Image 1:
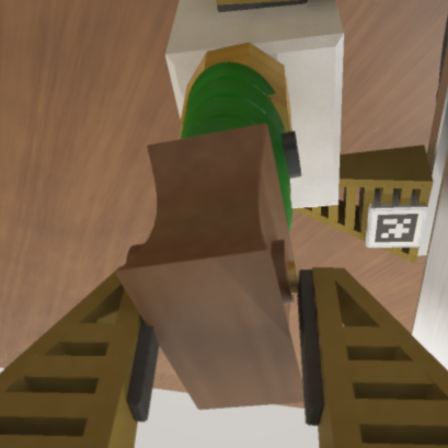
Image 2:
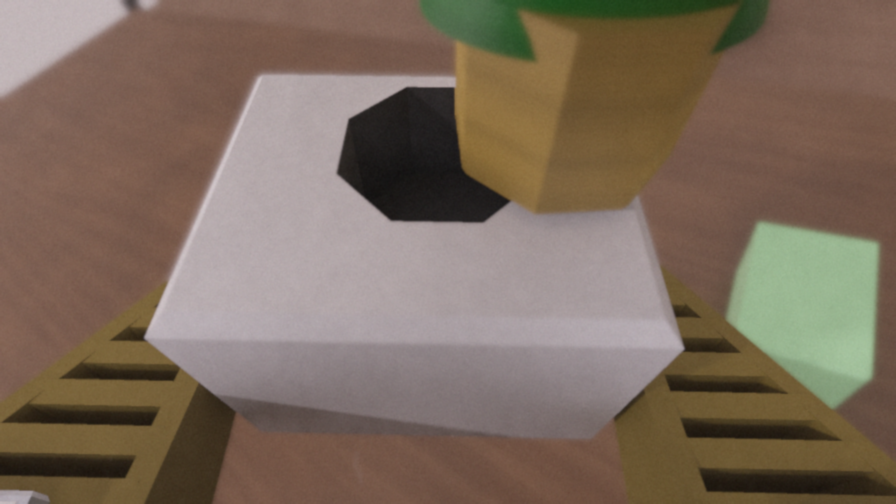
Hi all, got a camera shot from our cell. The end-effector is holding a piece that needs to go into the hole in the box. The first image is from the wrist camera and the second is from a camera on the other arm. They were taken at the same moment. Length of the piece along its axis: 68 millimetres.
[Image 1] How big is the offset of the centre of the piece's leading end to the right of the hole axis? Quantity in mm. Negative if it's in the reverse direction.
-1.8

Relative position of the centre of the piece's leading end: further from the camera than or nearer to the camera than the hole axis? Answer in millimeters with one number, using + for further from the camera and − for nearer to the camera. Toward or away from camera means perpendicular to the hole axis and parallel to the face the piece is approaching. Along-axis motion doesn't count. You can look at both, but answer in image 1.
-12.6

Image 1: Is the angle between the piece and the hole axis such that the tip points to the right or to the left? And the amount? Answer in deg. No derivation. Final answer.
0 deg
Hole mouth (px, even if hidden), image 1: (244, 138)
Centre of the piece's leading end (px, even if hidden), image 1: (239, 91)
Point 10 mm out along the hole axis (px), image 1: (244, 162)
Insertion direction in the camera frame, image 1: [0.04, -0.76, 0.65]
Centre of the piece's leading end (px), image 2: (555, 141)
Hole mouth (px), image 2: (440, 146)
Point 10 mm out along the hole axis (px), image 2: (439, 64)
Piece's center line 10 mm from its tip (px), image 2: (576, 57)
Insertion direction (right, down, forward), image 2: [0.00, 0.58, 0.82]
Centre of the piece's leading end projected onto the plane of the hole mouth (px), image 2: (553, 148)
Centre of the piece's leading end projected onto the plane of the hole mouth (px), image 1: (239, 89)
